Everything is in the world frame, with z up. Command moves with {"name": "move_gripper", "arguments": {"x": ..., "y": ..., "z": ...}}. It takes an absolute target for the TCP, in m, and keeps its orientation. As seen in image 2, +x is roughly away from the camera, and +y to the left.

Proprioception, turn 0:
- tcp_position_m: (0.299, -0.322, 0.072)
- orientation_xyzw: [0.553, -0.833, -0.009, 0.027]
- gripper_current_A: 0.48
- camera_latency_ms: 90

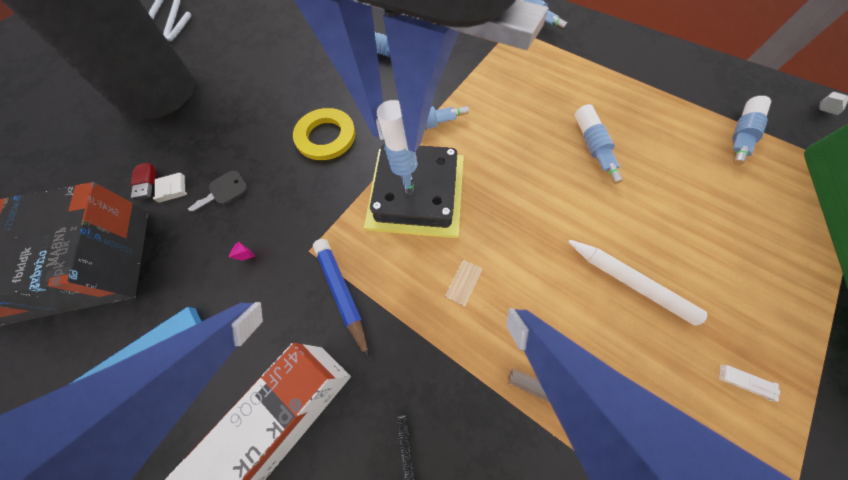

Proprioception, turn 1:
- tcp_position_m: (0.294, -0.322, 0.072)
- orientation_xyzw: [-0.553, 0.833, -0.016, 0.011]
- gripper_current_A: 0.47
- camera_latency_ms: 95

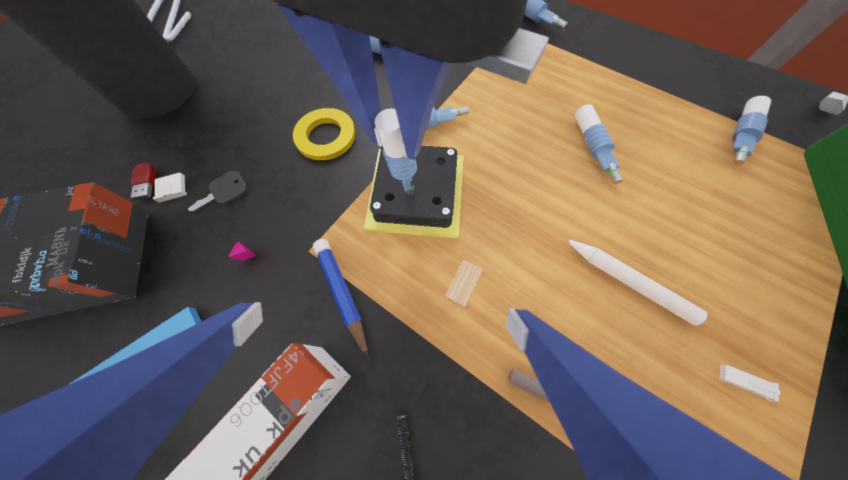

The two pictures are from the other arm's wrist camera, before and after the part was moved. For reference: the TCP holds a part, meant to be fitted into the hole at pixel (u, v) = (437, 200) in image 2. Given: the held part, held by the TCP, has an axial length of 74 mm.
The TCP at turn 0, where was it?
(0.299, -0.322, 0.072)

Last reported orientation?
[-0.553, 0.833, -0.016, 0.011]

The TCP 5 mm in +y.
{"name": "move_gripper", "arguments": {"x": 0.294, "y": -0.317, "z": 0.072}}
